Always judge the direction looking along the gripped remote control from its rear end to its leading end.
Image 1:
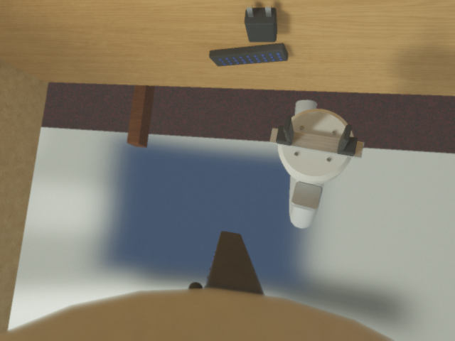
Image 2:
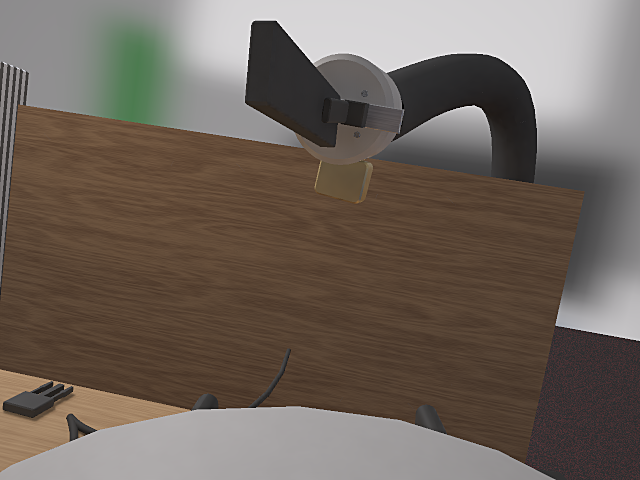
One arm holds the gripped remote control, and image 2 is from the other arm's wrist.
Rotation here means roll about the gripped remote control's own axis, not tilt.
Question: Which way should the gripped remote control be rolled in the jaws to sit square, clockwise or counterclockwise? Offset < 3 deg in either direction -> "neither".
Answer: counterclockwise
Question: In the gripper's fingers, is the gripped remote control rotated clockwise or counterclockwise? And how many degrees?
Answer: 7 deg clockwise
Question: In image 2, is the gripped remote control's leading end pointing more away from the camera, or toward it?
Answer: toward
